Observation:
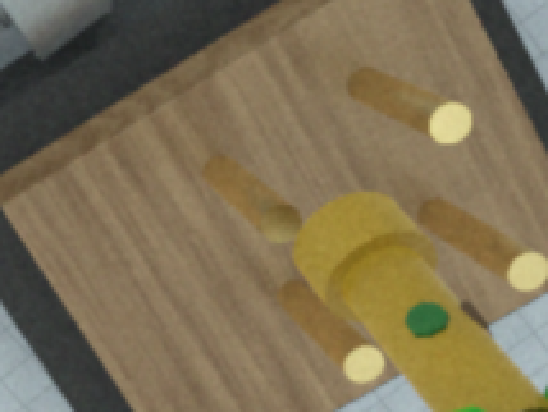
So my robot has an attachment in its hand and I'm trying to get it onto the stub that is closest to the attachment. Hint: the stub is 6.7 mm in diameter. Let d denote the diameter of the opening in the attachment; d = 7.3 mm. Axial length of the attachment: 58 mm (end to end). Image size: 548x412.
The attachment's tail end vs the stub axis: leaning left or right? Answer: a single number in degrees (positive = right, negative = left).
9
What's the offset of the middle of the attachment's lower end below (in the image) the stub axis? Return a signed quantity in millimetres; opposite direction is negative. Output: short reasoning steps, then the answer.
Leading end at x=345, y=235, stub at x=281, y=223
Gap along the axis ≈ 12.4 mm
Pushed straight on, it lands at x=314, y=211
Its miss has a component of 11.8 px toward the top of the picture
Scale that way ≈ 5.82 px/mm
Offset = 11.8 / 5.82 = 2.0 mm
=> -2.0
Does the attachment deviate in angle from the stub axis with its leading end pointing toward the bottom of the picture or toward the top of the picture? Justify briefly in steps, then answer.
Leading end at x=345, y=235
30 mm back along its center line: x=459, y=371
If it were straight, that would be at x=443, y=310
The difference has a component of 68.5 px toward the bottom of the picture
At about 7.08 px/mm, that's 68.5 / 7.08 = 9.7 mm
Its tail end leans asin(9.7 / 30) = 19° that way, so its leading end points toward the top of the picture
=> up
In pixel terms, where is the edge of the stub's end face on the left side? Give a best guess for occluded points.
x=261, y=223
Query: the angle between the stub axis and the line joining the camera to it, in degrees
28
